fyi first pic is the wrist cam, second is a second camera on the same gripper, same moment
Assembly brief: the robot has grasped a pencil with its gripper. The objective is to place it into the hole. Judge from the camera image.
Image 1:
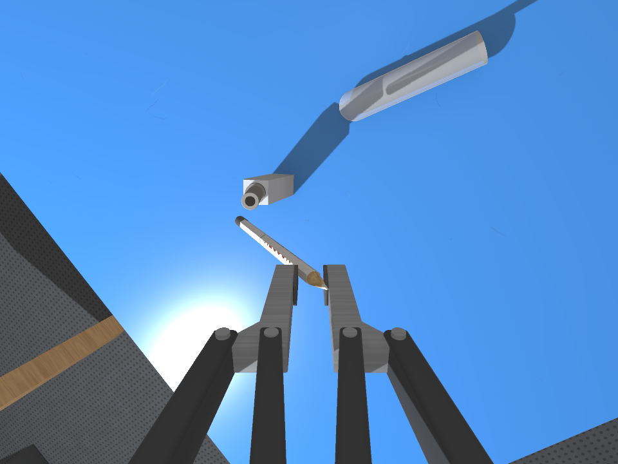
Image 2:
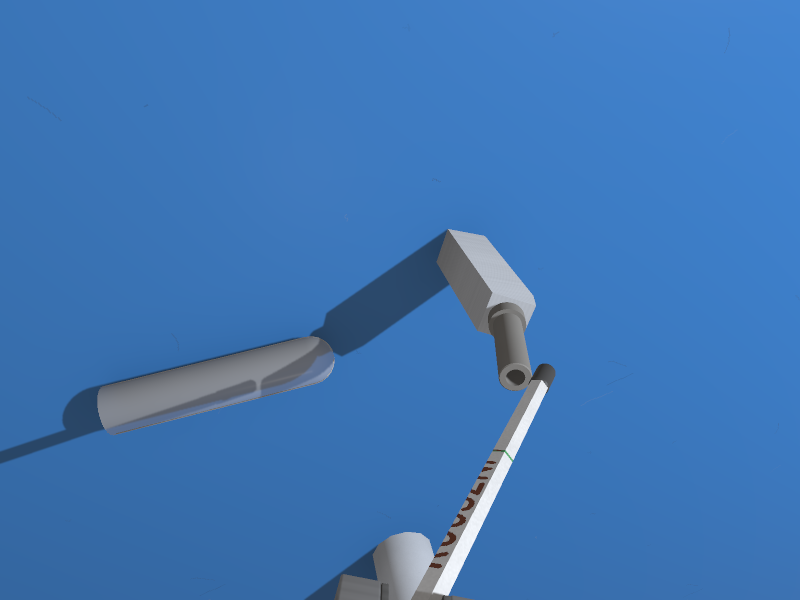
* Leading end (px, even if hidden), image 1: (239, 220)
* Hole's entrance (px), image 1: (250, 201)
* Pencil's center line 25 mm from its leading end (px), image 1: (248, 227)
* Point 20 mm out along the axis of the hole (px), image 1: (247, 205)
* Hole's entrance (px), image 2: (515, 377)
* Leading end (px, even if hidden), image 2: (546, 371)
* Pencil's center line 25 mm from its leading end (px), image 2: (530, 401)
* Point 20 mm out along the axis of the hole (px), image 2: (520, 407)
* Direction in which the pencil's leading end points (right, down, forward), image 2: [0.42, -0.31, 0.85]
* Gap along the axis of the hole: 10.4 mm
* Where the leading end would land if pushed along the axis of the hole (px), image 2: (542, 356)
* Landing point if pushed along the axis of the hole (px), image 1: (241, 217)
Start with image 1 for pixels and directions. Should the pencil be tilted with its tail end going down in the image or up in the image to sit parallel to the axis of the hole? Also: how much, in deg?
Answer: 0 degrees
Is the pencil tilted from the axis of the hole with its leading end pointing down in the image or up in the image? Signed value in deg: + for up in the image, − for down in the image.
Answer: 0
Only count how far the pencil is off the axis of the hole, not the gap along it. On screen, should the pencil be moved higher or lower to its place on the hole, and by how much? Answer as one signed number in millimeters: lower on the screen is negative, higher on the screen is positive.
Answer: +12.4 mm
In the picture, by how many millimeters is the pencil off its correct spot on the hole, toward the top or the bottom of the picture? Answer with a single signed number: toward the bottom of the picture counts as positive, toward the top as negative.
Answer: +12.4 mm
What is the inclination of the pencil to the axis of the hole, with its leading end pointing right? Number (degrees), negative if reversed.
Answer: -21
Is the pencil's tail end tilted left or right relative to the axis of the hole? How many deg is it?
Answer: 21 degrees right
